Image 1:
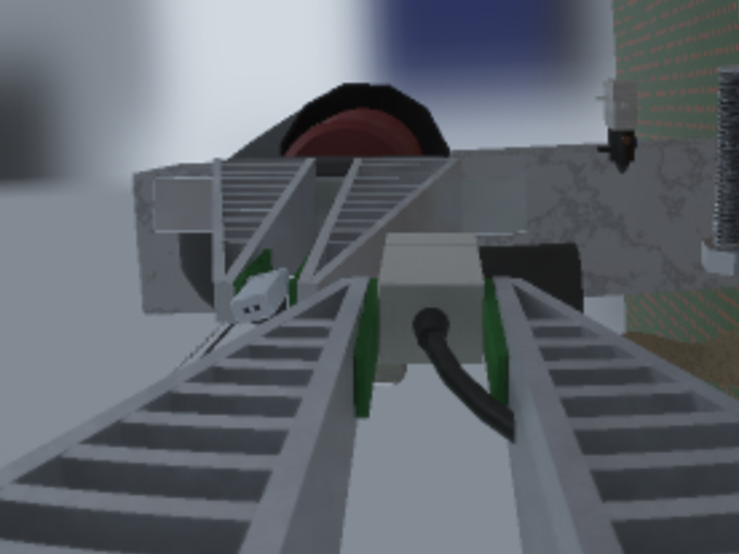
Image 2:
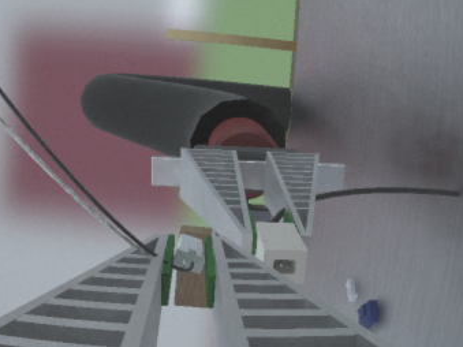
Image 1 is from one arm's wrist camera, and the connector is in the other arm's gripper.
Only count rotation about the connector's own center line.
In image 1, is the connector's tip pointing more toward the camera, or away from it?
toward
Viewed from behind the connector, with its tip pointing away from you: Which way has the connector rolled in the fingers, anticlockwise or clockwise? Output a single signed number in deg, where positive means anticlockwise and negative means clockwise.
-16
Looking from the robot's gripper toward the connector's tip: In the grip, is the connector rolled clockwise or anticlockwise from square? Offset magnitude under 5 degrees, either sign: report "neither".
clockwise
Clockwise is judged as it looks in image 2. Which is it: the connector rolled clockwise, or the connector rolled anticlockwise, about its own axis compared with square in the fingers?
clockwise
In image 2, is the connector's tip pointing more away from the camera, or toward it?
away
